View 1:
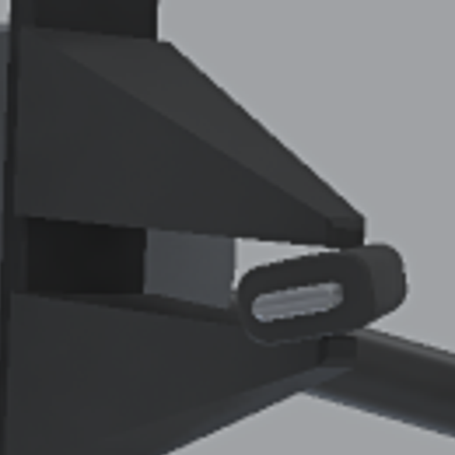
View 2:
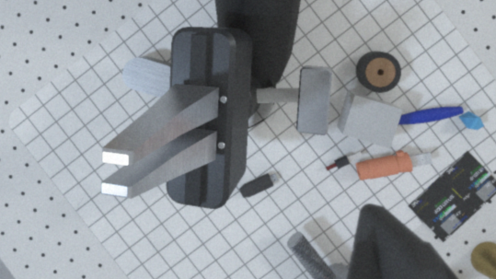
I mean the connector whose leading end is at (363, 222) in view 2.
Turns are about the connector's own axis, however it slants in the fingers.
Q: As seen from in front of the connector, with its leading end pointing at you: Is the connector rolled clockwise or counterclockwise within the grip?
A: counterclockwise
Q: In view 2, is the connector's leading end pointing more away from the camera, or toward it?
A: away
